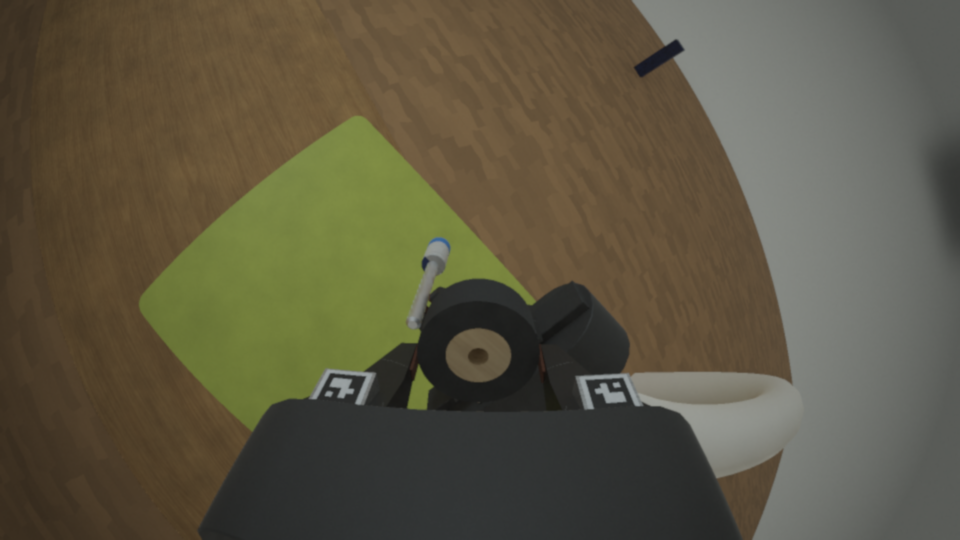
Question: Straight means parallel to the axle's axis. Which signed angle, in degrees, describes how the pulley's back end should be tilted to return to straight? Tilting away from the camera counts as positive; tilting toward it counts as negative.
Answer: +4°

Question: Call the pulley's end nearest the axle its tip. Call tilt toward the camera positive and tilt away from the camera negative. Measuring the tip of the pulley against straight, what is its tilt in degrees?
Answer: -4°

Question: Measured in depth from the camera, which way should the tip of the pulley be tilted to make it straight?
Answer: Toward the camera

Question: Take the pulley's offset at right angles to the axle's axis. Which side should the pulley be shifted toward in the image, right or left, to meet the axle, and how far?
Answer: Left, 28.5 mm

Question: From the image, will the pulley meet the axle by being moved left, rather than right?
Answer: Yes

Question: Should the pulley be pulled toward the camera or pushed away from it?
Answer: pushed
